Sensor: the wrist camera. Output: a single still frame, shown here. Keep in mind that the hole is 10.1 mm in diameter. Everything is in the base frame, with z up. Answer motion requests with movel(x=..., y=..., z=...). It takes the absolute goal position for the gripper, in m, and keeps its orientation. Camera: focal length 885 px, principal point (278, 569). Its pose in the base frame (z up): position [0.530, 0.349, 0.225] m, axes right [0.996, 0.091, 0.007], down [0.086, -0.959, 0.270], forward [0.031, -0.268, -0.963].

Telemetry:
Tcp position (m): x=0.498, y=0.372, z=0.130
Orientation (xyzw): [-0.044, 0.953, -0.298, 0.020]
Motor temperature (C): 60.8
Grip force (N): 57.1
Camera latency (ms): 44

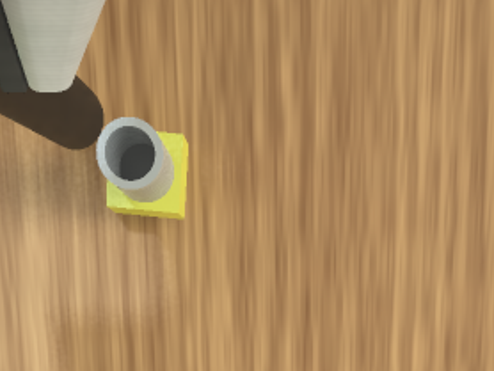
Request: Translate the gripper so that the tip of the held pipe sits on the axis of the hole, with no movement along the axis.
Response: movel(x=0.502, y=0.373, z=0.130)
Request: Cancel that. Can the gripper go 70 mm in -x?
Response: movel(x=0.428, y=0.372, z=0.130)
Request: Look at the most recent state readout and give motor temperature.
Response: 60.8 C
